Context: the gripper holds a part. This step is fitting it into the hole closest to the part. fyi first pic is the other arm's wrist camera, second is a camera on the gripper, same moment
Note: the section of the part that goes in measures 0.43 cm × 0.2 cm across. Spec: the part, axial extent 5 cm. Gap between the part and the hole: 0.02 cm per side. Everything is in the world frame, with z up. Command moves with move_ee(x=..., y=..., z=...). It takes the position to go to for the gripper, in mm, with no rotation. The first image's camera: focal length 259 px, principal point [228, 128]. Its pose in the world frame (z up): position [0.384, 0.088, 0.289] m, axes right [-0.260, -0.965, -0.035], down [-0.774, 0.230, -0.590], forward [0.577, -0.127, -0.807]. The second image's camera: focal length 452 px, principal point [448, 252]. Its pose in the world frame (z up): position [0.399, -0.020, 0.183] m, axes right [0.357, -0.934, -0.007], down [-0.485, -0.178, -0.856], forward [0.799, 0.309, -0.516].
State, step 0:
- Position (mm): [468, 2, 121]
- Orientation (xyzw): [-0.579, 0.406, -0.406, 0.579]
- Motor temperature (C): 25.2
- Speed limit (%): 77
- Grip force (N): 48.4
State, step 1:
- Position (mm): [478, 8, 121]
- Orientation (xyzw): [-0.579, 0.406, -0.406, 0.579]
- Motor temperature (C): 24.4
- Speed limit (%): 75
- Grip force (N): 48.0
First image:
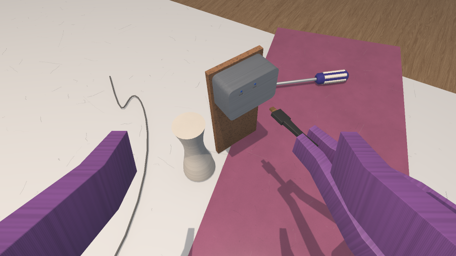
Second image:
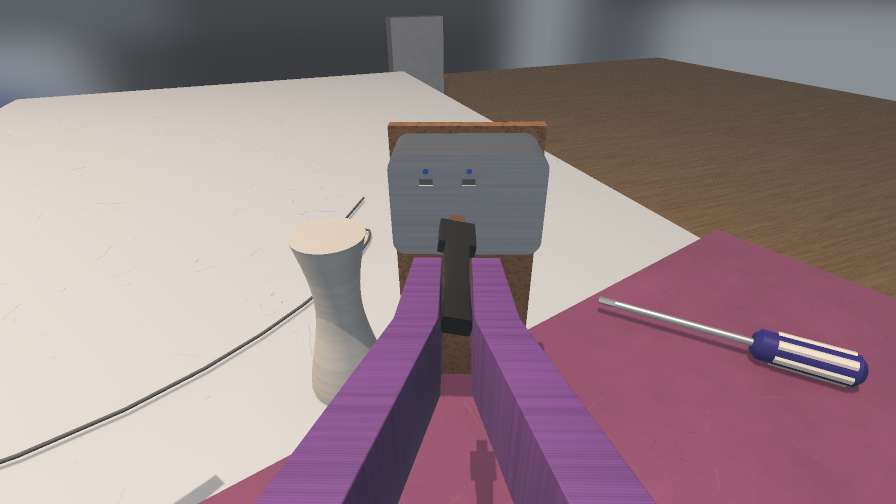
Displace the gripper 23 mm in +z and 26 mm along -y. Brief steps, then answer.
Now at [478, 8, 121]
Move by [0, -26, 23]
x: 478 + 0 = 478
y: 8 - 26 = -18
z: 121 + 23 = 144
Answer: move_ee(x=478, y=-18, z=144)

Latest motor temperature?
24.4 C

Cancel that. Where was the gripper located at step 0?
[468, 2, 121]
